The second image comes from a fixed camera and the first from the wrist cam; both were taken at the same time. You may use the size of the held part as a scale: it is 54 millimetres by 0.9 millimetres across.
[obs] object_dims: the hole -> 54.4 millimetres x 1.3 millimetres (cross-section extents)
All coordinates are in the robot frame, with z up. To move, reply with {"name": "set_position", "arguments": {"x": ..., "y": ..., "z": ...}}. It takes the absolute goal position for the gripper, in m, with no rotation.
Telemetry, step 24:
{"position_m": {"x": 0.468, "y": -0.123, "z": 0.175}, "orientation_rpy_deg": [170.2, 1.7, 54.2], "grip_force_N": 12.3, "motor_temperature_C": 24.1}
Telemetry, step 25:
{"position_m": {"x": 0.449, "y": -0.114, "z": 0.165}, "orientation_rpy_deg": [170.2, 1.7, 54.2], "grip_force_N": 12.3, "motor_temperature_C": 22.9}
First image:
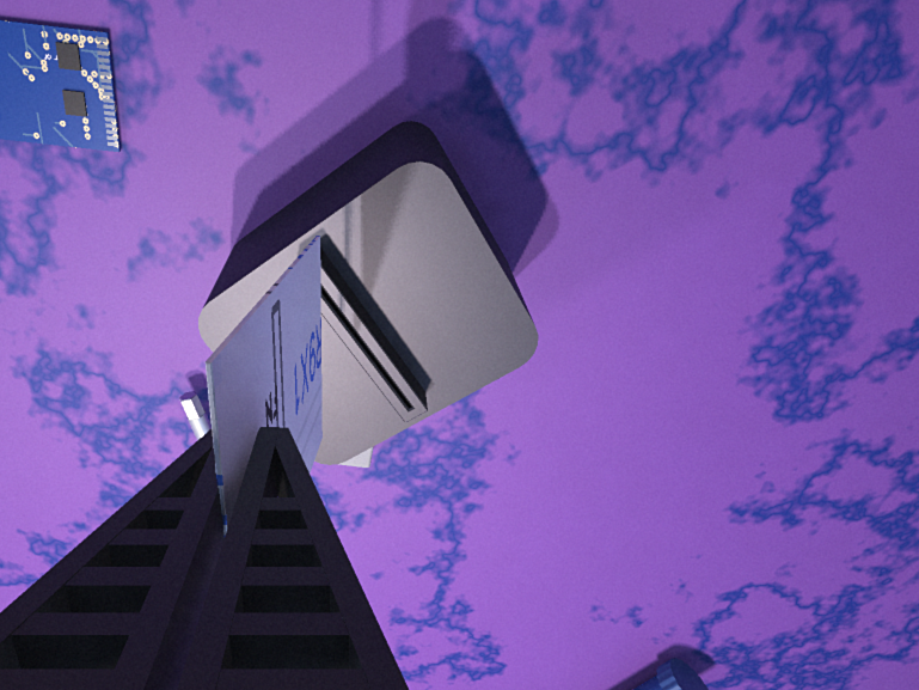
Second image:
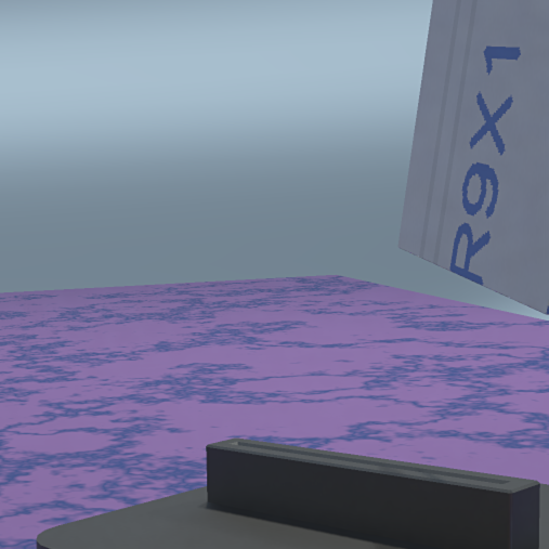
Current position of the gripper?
{"x": 0.449, "y": -0.114, "z": 0.165}
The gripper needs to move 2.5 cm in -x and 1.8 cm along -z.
{"name": "set_position", "arguments": {"x": 0.424, "y": -0.114, "z": 0.147}}
